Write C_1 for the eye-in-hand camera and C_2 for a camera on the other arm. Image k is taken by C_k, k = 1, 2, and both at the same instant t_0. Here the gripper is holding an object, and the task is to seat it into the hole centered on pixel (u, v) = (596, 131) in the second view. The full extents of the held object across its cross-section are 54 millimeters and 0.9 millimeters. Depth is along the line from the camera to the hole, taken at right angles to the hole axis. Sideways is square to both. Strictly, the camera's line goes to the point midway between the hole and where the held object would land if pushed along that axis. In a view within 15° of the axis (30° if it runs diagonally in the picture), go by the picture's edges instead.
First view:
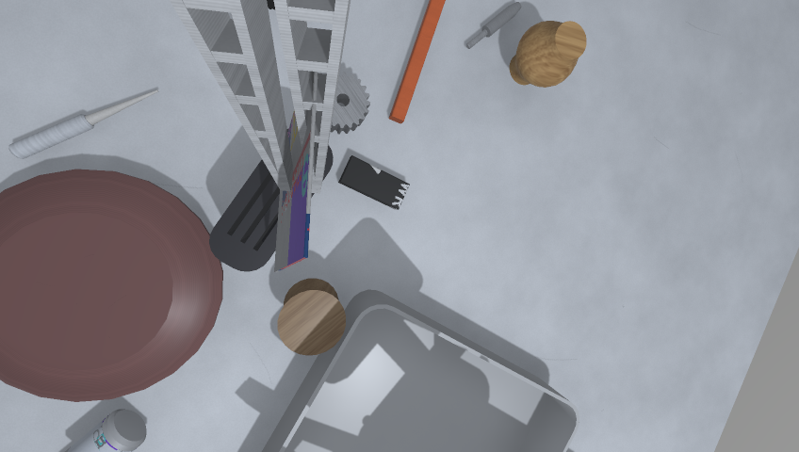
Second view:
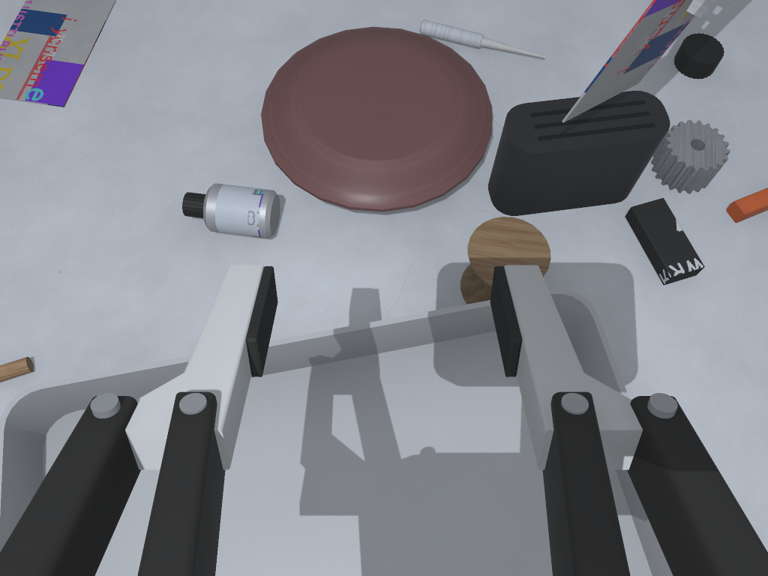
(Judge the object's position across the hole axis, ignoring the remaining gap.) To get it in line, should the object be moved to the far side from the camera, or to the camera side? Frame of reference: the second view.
To the far side from the camera, 2.1 mm.
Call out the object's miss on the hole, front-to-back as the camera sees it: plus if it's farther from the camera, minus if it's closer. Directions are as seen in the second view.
-2.1 mm
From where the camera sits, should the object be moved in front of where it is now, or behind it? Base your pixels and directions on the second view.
behind
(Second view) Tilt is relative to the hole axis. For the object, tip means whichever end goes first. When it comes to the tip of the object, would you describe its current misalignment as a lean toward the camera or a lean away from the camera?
Toward
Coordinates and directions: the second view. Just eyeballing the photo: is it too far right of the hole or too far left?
It's too far left.
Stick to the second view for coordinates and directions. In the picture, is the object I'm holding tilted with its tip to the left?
Yes
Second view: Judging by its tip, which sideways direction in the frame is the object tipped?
Left
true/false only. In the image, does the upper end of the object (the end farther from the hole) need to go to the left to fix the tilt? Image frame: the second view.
true
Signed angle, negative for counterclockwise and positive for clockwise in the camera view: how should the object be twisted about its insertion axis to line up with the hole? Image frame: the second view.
29°
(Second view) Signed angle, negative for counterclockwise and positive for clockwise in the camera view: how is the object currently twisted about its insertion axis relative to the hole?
-29°
